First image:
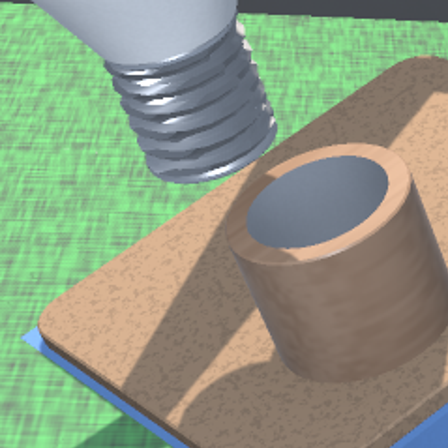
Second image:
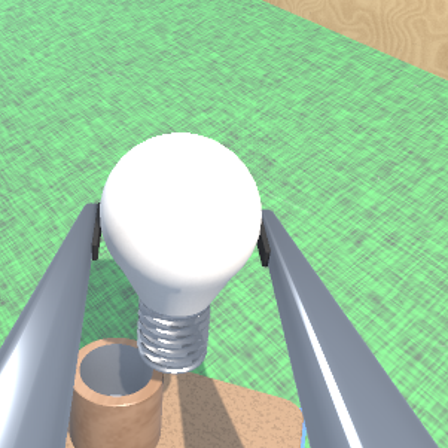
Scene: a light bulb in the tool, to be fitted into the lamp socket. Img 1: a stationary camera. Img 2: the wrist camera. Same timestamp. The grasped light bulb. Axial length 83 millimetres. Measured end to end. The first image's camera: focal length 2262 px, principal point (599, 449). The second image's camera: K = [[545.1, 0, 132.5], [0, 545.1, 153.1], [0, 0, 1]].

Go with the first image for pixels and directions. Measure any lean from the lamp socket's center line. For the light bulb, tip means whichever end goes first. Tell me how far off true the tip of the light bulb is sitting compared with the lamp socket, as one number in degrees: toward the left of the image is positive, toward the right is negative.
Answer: 2°
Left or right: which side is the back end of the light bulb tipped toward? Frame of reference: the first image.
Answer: Right
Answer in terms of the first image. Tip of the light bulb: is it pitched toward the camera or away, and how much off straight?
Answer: Toward, 2°
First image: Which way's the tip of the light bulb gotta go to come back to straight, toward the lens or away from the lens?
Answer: Away
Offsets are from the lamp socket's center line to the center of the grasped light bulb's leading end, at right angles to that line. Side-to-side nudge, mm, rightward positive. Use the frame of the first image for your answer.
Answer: 13.4 mm
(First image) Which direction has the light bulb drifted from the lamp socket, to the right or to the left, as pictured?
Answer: It has drifted to the left.
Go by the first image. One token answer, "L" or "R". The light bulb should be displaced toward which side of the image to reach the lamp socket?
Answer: R
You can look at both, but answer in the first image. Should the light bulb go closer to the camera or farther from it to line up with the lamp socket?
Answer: Closer
